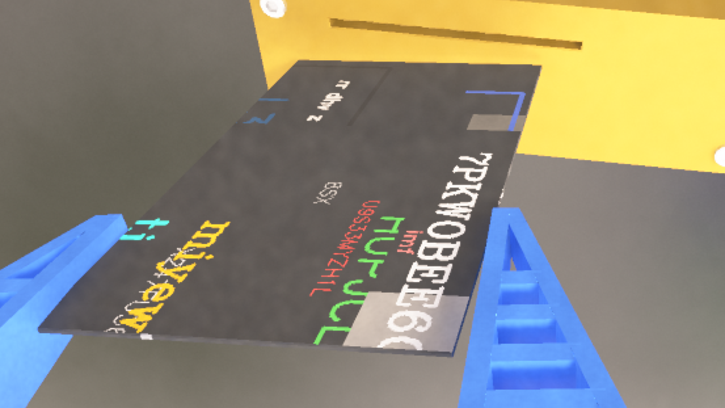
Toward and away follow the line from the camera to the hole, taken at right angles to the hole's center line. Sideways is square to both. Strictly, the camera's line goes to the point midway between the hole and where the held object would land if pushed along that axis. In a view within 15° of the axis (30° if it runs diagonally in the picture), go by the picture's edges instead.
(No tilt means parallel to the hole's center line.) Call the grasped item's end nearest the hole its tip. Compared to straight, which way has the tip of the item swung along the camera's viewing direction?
Away from the camera
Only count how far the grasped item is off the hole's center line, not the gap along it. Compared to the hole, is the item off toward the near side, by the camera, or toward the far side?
Toward the far side, 8.7 mm.
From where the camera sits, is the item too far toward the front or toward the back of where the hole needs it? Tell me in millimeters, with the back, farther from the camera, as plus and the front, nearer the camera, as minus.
+8.7 mm
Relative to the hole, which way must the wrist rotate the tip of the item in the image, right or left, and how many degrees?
Left, 2 degrees
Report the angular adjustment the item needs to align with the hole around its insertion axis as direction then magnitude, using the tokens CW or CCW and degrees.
CW 5
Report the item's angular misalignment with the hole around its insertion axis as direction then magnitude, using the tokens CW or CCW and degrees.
CCW 5
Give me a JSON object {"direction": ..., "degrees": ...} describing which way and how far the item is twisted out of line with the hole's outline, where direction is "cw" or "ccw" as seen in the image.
{"direction": "ccw", "degrees": 5}
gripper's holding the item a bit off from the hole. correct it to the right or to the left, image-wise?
to the right
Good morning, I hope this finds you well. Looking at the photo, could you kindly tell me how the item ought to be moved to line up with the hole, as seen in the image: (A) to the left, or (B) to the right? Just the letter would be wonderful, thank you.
B
